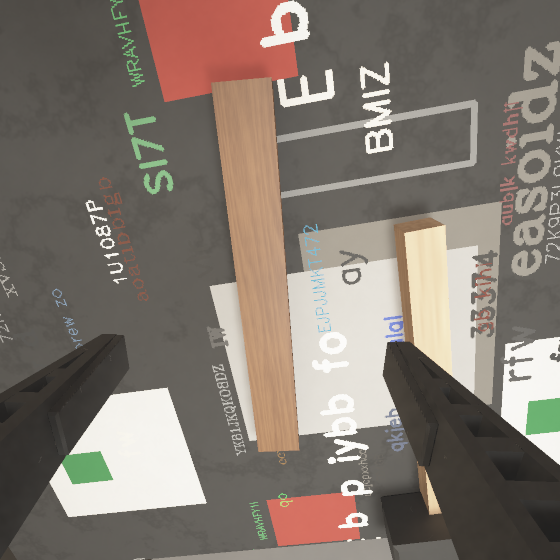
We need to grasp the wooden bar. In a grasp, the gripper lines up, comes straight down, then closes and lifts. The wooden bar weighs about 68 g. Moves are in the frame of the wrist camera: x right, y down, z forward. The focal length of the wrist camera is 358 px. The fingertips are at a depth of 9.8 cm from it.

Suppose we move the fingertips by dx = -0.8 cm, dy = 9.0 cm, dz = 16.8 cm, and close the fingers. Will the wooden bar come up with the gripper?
Yes
